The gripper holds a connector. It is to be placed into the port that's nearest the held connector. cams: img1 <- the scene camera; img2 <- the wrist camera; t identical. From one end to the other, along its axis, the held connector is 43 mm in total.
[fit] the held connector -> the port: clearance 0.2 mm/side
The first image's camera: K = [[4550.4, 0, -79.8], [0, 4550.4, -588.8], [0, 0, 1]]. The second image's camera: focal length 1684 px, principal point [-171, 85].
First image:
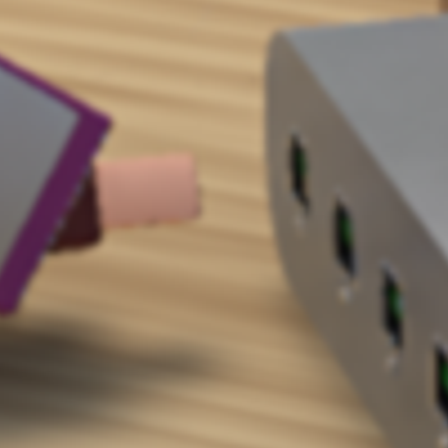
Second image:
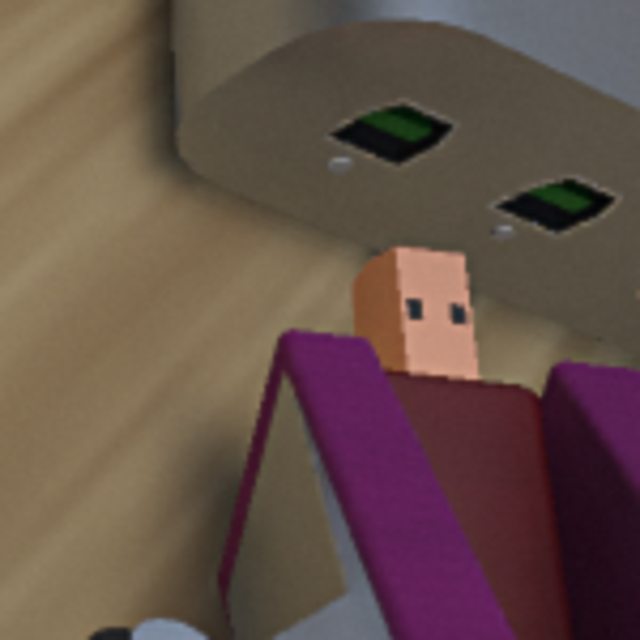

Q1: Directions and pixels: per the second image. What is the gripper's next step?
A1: Twist the connector 25° clockwise, as seen from its tail end. Move the connector 0.8 mm towards the camera. Then slide it straight in.
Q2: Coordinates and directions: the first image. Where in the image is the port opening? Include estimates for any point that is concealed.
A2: [299, 171]
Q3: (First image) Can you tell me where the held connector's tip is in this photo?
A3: [192, 187]
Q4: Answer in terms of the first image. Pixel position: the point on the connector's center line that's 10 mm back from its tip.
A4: [106, 195]
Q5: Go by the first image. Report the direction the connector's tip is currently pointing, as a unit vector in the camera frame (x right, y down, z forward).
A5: [0.99, -0.07, 0.15]
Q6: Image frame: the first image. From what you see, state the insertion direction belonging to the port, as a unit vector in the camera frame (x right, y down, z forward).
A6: [0.99, -0.07, 0.15]
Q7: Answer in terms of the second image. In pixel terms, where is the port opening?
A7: [395, 132]
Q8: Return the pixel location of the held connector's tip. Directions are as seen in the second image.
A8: [413, 268]
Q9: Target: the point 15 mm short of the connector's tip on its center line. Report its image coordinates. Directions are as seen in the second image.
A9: [431, 439]
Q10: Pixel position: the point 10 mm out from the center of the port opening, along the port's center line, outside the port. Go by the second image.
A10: [405, 234]
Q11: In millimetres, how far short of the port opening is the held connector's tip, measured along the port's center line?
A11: 12.7 mm
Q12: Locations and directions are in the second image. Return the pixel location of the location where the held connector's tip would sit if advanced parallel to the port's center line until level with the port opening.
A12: [399, 137]
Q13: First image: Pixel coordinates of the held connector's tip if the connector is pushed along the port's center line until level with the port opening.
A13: [300, 176]
